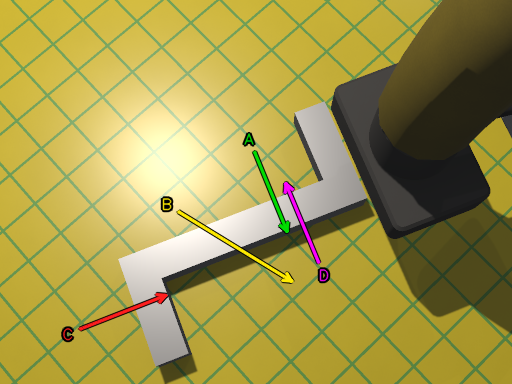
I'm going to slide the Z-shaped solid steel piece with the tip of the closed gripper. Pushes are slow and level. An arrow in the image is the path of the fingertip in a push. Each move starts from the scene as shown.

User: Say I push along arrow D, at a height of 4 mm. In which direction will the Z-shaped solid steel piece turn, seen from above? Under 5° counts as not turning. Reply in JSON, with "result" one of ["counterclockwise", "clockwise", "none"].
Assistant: {"result": "counterclockwise"}

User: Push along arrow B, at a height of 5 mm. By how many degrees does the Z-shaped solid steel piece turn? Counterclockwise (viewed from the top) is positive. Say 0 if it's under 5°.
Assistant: 41

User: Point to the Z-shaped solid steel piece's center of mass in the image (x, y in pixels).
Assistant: (244, 231)
